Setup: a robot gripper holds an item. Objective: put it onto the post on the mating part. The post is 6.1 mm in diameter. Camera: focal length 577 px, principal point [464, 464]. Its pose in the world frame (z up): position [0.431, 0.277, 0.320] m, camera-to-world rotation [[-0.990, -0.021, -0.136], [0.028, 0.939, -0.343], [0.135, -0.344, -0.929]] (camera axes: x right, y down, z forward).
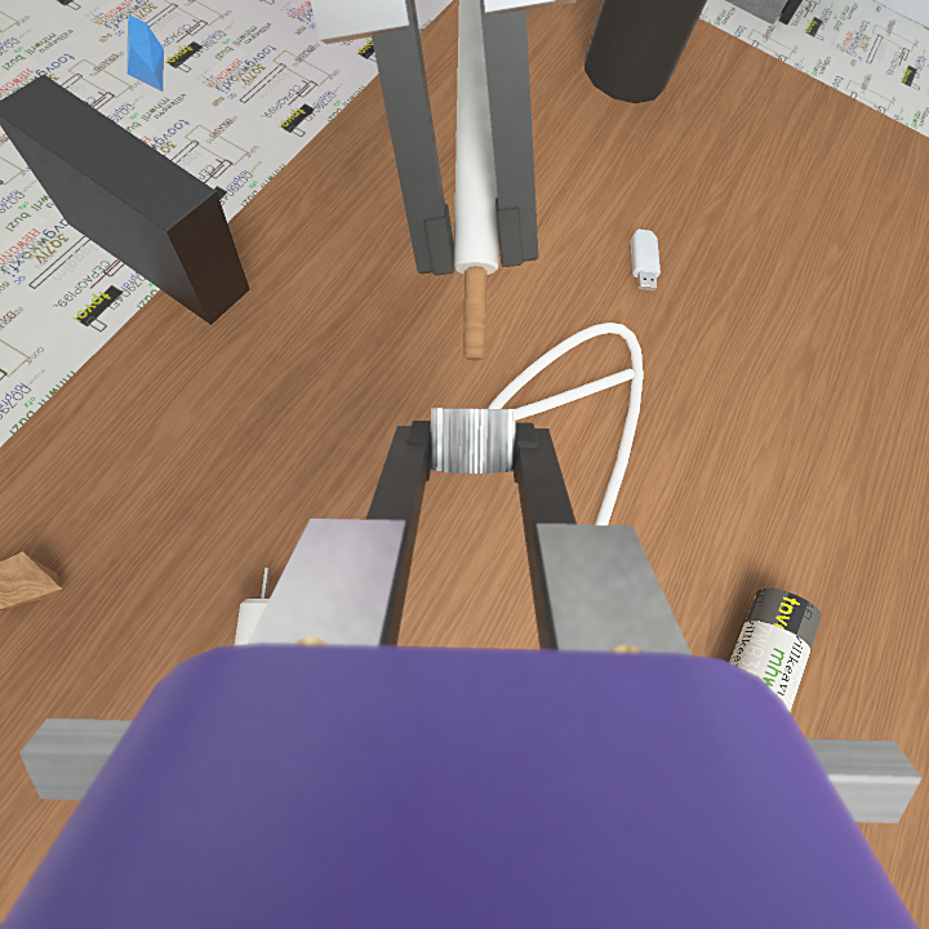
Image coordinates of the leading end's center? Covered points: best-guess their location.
[473, 408]
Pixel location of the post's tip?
[474, 358]
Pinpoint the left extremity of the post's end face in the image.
[465, 358]
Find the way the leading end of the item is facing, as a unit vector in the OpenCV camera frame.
[0.02, -0.99, -0.10]
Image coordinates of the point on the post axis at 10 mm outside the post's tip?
[473, 395]
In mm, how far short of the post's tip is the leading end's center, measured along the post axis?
13.7 mm
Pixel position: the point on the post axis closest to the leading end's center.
[473, 408]
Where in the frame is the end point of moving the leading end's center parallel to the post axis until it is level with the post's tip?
[474, 359]
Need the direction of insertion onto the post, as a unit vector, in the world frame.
[0.00, -0.94, 0.35]
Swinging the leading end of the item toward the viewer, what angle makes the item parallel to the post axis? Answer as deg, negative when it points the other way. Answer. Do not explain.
-6
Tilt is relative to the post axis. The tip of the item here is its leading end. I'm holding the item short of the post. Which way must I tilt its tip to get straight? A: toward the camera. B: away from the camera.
B
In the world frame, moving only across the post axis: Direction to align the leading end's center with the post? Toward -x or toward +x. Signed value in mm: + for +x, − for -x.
0.3
